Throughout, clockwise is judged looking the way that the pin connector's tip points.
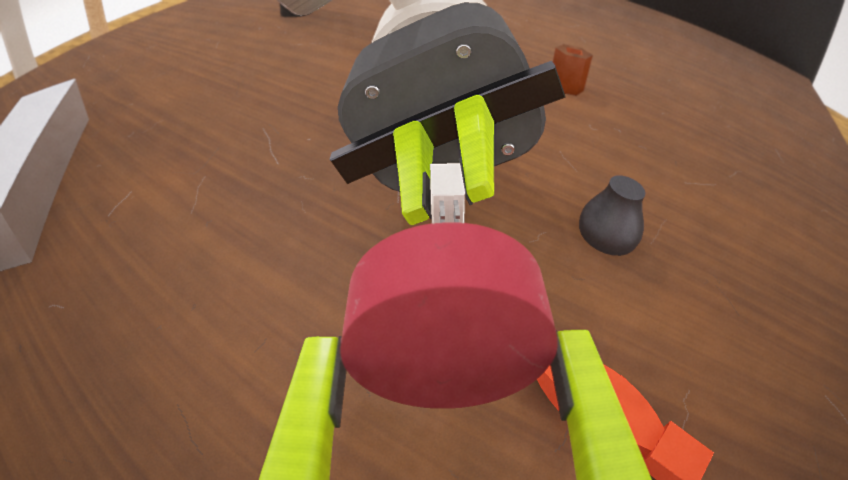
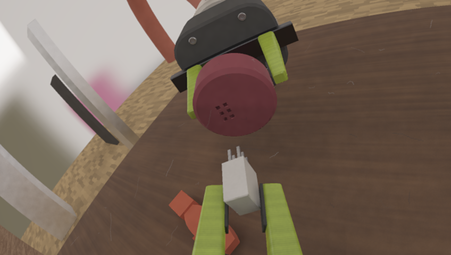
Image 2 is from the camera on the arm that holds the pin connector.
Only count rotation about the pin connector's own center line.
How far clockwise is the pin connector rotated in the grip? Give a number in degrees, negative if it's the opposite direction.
-25
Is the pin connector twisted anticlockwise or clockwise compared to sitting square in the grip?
Anticlockwise
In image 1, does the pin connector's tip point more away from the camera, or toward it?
Toward
